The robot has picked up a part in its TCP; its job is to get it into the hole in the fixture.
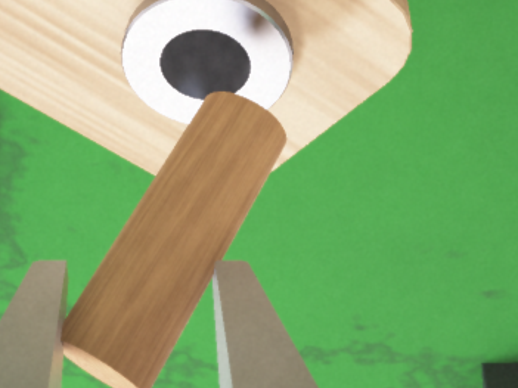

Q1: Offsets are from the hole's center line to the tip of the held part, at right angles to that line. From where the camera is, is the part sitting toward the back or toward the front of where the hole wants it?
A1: front
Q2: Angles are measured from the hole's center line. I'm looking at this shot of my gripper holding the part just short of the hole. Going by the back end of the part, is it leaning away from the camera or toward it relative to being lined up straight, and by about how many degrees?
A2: Away from the camera, 15°
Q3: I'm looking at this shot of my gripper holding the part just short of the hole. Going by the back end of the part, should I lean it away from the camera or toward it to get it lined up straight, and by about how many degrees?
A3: Toward the camera, 15°
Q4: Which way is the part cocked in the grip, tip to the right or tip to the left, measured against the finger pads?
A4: Right
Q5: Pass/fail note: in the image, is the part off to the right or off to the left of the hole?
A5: Off to the right
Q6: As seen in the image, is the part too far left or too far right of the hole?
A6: Too far right
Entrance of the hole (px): (204, 66)
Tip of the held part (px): (243, 123)
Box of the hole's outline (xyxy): [159, 28, 251, 100]
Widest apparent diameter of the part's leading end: 93 px
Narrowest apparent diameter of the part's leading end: 46 px
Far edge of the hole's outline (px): (201, 100)
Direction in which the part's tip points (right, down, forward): [0.50, -0.76, 0.42]
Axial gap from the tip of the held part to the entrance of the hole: 12.0 mm
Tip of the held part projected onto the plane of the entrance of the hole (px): (248, 66)
